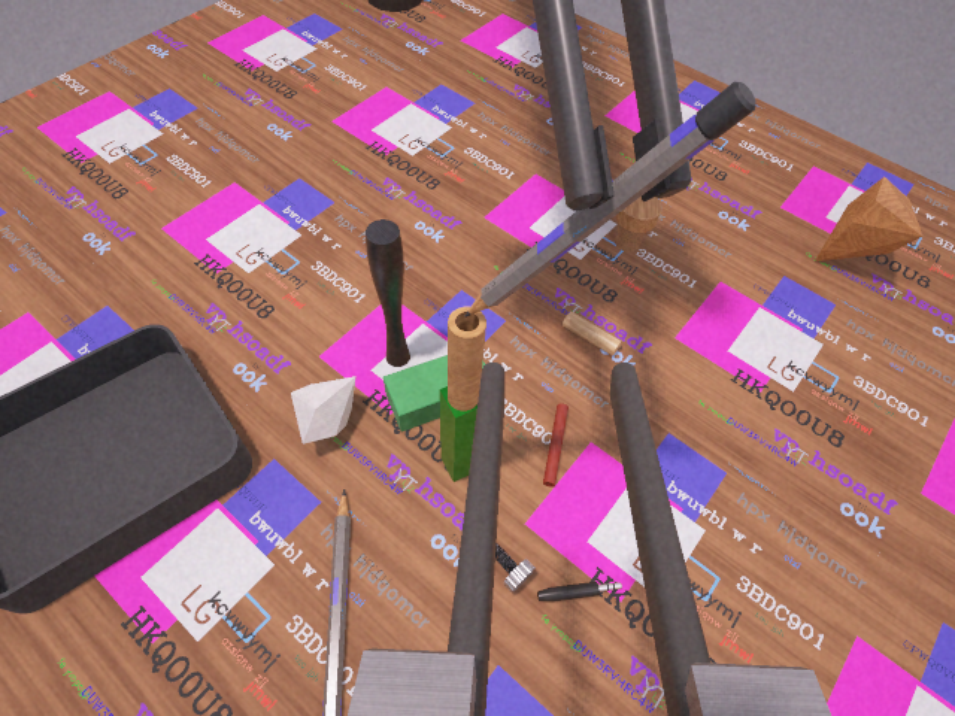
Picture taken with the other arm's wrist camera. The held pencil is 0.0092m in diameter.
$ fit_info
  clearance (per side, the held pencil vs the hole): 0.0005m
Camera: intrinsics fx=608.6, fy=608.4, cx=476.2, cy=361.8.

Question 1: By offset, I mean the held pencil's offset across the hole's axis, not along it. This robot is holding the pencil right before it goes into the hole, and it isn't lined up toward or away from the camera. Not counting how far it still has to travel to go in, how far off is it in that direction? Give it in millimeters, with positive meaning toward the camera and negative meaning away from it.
-2.6 mm

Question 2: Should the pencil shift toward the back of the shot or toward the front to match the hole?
Toward the front

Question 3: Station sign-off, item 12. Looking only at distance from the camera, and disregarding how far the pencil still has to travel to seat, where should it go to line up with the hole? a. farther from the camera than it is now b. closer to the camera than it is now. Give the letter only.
b

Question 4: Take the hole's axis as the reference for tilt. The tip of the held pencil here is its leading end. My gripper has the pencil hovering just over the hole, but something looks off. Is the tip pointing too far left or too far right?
Too far left.

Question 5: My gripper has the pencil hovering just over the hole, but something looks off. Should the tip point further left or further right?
Further right.

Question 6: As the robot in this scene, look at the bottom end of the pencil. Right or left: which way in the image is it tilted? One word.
left

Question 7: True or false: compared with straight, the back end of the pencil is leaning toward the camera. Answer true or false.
true

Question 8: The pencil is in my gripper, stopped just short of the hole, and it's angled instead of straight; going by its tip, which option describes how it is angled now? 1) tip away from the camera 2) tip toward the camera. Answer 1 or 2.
1
